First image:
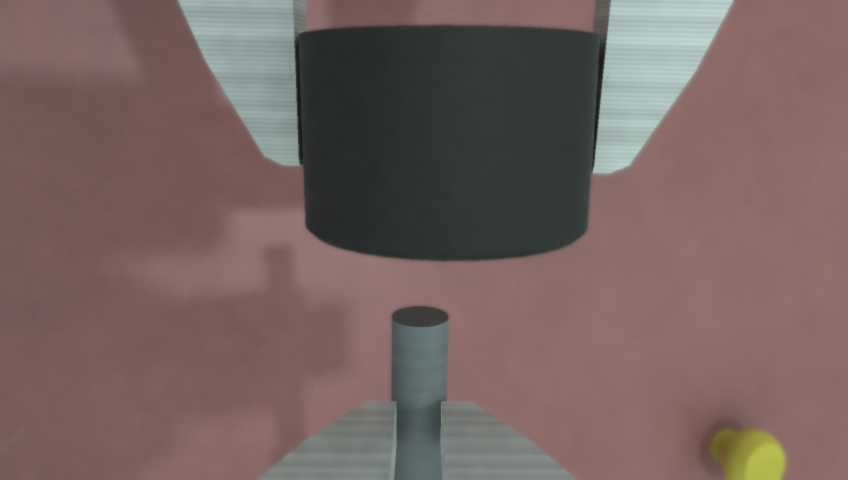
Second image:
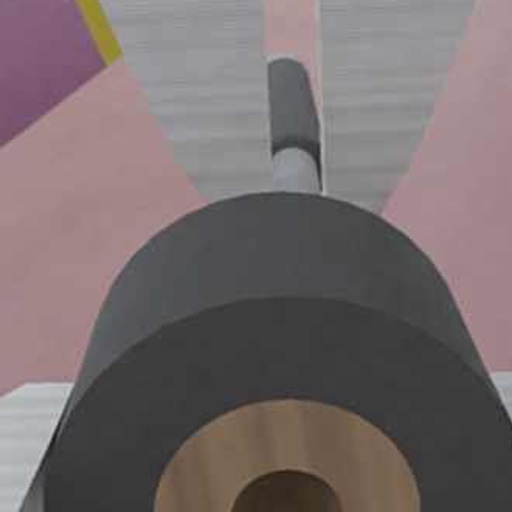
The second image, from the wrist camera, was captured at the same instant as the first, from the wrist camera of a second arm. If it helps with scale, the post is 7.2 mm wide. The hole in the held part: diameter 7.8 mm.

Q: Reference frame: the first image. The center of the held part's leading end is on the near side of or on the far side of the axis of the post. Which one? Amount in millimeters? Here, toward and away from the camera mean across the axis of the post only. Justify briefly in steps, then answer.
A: The first image: leading end at [445, 226], post at [420, 316]
The second image: leading end at [279, 365], post at [306, 313]
Let g be the gap along the axis, d the offset away from the first image's camera, and s the offset to the right in the first image
s ≈ 2.9 mm
In the first image it looks 10.7 mm out along the axis: 0.93 g + 0.37 d - 0.01 s = 10.7
In the second image it looks 4.3 mm out along the axis: 0.4 g + 0.91 d - 0.07 s = 4.3
Solving: g = 11.6 mm, d = -0.1 mm
Final answer: near side, 0.1 mm
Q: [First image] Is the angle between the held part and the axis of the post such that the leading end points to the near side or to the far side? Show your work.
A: If it were straight, the held part would be seen about 76° from end-on
It's seen about 78° from end-on
Its rear end leans 78 - 76 = 2° to the far side, so its leading end points to the near side
Final answer: near side
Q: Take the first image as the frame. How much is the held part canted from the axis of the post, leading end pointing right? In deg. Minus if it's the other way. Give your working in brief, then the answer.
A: Leading end at [445, 226]
20 mm back along its center line: [447, 55]
If it were straight, that would be at [449, 54]
The difference has a component of 1.8 px left
At about 8.83 px/mm, that's 1.8 / 8.83 = 0.2 mm
Its rear end leans asin(0.2 / 20) = 1° that way, so its leading end points right
Final answer: 1
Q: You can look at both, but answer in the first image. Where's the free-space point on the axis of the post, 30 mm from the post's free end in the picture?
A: [423, 69]
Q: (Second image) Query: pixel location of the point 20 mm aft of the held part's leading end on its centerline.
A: [286, 502]
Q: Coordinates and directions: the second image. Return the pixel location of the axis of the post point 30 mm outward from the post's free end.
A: [323, 482]
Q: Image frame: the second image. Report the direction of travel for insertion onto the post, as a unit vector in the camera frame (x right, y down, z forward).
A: [-0.02, -0.24, 0.97]
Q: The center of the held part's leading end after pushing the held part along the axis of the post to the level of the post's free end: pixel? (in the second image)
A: [277, 312]
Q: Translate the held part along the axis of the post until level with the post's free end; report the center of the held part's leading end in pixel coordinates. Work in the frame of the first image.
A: [443, 317]
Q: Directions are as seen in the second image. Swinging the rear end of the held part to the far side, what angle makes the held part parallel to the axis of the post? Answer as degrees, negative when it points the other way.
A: -2
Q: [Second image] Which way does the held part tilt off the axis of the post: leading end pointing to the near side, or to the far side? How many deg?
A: near side, 2°
